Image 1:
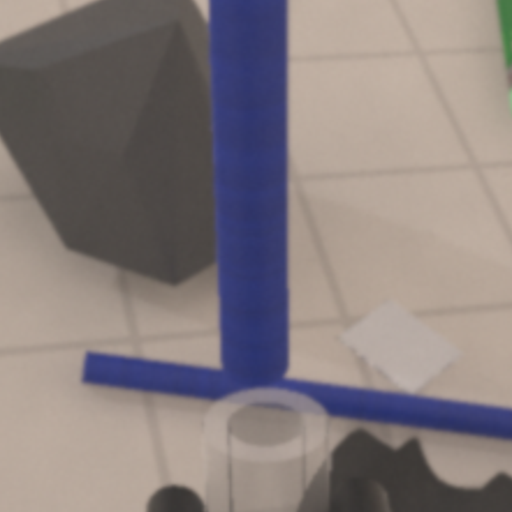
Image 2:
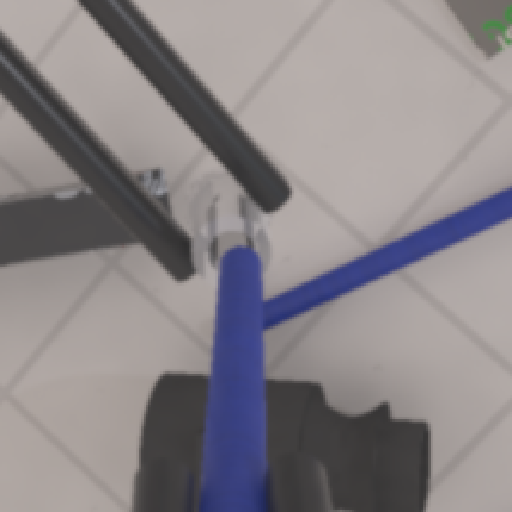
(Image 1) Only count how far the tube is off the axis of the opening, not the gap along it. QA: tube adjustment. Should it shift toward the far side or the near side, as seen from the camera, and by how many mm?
Near side, 1 mm

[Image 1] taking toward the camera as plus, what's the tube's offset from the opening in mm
-1 mm

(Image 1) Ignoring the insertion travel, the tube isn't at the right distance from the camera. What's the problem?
It's too far from the camera.

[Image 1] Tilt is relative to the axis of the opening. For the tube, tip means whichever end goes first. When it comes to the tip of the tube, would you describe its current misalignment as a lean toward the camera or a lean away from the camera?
Away

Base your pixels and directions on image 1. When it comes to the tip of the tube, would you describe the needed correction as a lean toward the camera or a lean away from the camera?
Toward

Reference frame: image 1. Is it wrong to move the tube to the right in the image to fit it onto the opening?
No

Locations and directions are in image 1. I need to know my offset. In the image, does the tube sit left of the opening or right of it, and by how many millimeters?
Left of it, 1 mm
